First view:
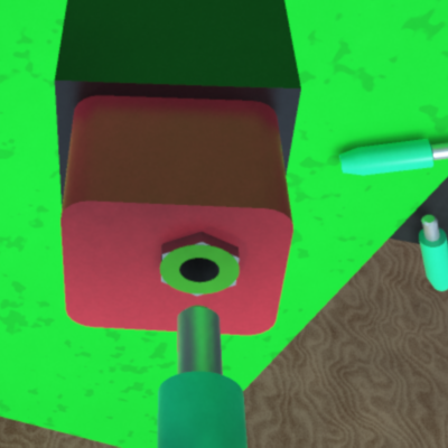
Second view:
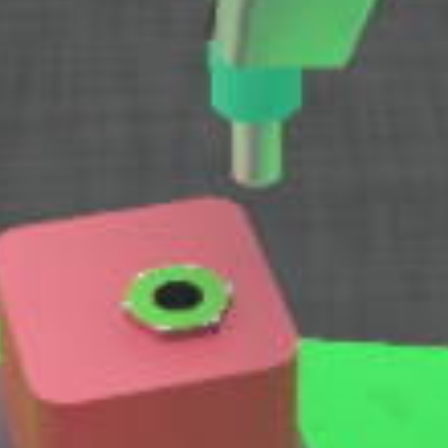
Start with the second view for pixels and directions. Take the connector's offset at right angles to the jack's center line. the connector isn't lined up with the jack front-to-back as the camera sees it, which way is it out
back, away from the camera
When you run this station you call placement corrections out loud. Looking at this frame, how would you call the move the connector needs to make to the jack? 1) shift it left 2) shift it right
1
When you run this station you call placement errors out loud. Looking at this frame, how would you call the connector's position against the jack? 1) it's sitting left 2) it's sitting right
2
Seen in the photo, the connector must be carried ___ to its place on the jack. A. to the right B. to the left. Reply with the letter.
B
